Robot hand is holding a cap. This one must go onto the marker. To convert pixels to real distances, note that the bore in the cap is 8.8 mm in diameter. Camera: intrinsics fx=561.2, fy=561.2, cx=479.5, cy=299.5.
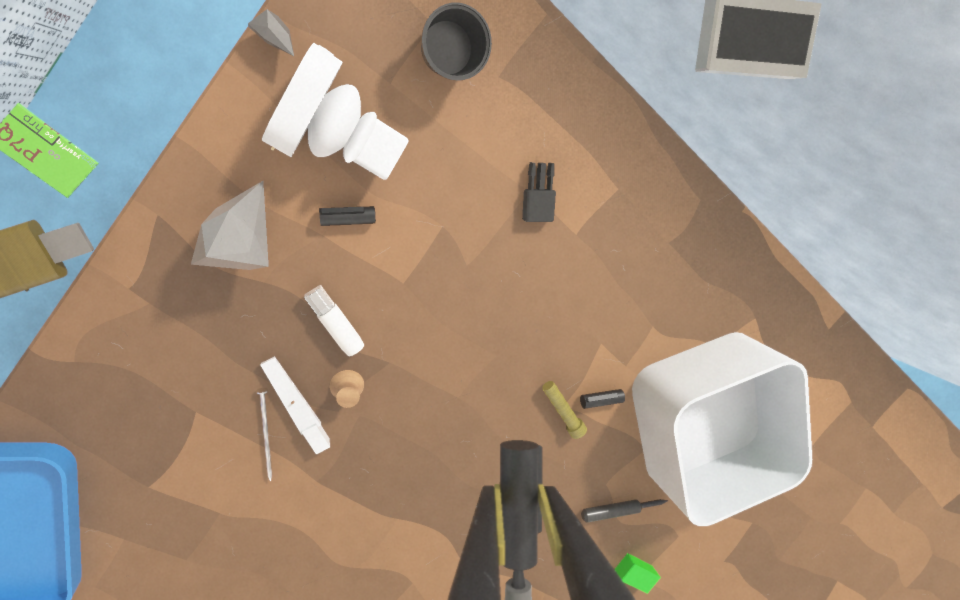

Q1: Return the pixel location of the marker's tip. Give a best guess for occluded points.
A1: (518, 566)
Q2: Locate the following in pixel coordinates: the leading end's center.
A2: (518, 561)
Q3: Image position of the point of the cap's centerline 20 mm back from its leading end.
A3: (518, 489)
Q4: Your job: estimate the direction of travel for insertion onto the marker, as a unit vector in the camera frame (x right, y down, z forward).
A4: [0.00, 0.99, 0.13]
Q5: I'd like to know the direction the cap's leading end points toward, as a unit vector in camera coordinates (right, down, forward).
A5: [-0.01, 1.00, 0.01]
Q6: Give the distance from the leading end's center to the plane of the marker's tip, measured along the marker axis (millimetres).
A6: 1.5 mm
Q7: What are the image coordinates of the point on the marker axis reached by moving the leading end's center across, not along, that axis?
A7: (518, 561)
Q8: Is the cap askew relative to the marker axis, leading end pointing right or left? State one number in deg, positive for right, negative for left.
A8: 0
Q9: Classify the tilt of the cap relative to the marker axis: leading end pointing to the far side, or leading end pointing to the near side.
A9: near side
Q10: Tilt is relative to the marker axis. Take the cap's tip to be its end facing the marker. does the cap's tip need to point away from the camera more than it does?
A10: yes
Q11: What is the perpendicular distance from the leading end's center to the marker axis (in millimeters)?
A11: 0.0 mm
